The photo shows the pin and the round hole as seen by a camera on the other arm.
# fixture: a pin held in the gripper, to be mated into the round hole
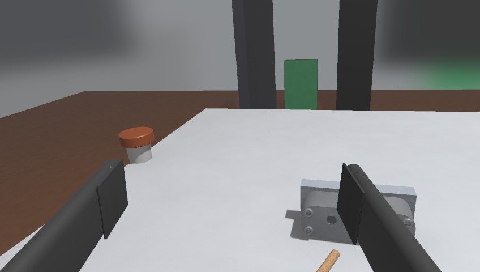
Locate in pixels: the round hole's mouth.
(331, 220)
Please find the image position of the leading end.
(336, 252)
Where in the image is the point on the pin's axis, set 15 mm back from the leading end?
(325, 267)
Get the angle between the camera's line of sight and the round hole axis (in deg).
35 degrees
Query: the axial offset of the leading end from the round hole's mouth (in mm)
33.3 mm
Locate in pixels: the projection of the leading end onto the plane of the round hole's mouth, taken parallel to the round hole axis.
(337, 220)
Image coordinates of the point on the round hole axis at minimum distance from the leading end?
(329, 251)
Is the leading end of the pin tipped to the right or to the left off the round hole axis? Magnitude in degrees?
Right, 22 degrees
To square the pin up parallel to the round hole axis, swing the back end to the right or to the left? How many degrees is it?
Right, 22 degrees
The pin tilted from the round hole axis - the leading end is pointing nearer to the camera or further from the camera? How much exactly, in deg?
0 degrees
